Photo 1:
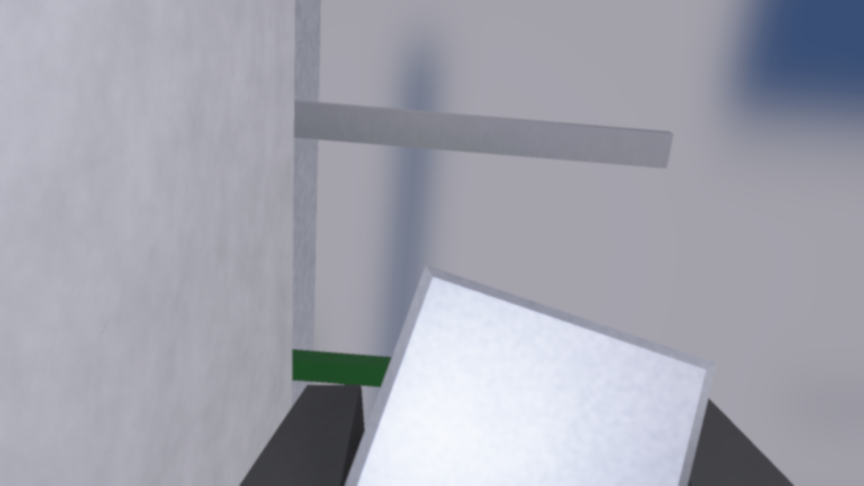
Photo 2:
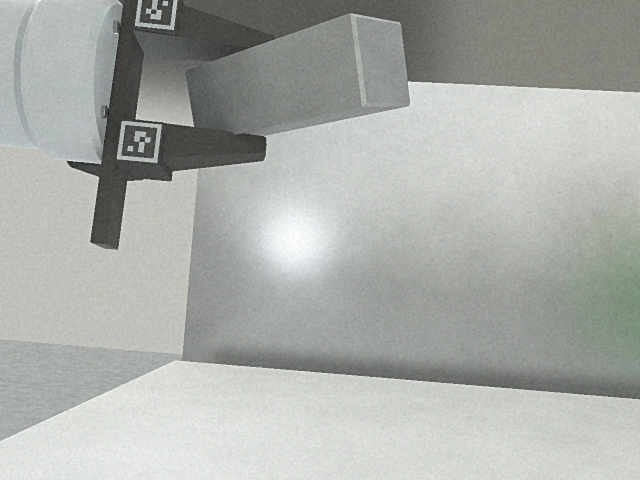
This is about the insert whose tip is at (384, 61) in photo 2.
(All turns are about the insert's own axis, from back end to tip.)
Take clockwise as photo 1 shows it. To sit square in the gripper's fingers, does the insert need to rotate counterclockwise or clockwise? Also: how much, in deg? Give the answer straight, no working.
Counterclockwise, 19.4°
